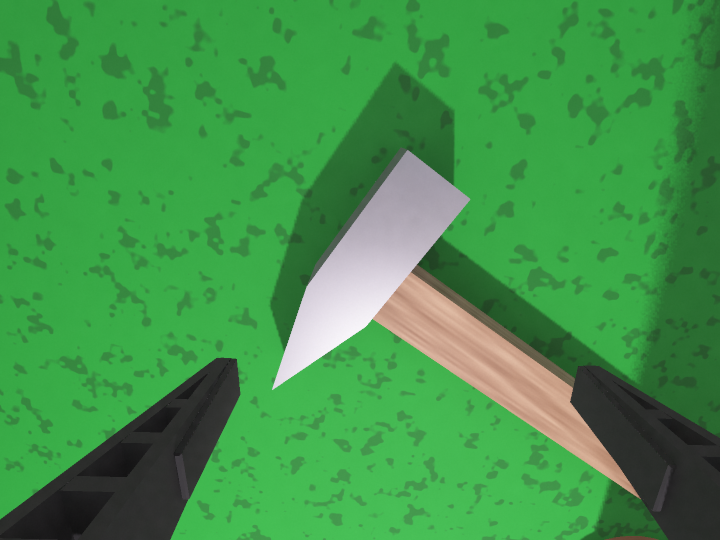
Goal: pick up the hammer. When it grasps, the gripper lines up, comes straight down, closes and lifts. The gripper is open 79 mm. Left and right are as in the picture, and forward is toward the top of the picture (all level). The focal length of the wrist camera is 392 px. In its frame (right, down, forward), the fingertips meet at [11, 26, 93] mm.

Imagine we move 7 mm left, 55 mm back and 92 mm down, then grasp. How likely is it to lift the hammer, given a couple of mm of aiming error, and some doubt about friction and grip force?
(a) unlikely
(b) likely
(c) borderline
a

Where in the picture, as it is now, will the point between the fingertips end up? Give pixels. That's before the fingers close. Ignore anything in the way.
[370, 364]

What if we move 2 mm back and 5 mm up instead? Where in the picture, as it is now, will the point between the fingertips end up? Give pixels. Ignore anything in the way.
[408, 401]

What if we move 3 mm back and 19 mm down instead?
[398, 349]
